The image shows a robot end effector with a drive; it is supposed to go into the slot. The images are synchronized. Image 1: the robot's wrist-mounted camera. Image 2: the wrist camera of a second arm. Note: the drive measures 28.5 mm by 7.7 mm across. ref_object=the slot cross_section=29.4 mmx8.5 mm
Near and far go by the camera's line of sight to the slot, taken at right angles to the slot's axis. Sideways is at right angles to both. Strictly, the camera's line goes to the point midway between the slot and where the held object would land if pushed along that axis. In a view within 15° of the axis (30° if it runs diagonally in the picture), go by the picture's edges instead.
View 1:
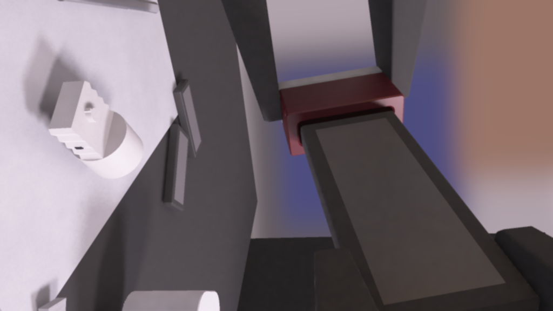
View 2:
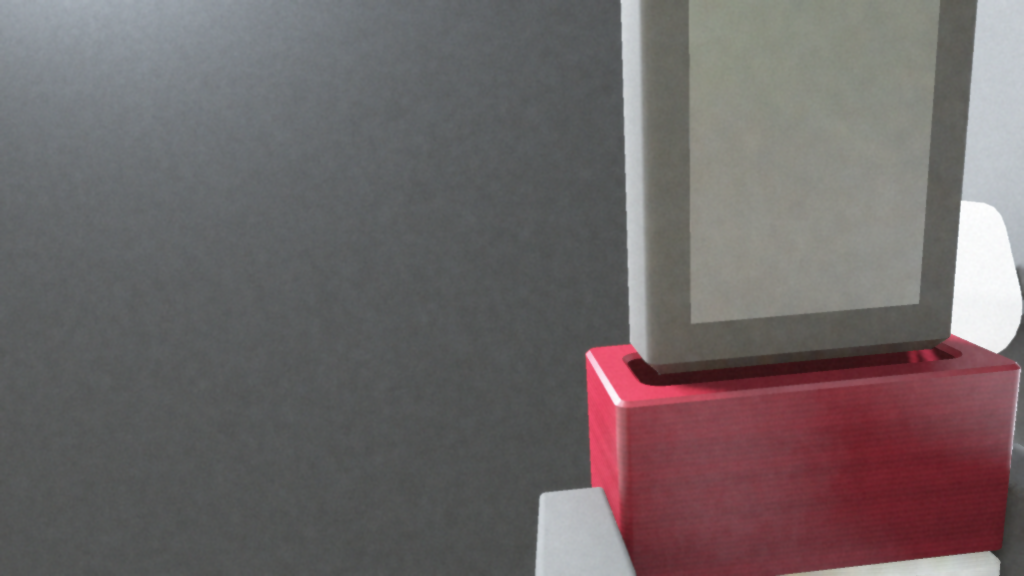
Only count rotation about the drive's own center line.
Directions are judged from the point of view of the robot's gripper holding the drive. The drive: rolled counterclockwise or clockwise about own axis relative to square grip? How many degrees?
5 degrees counterclockwise
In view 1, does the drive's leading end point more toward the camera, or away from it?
away
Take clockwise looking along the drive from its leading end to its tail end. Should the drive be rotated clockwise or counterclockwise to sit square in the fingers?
counterclockwise
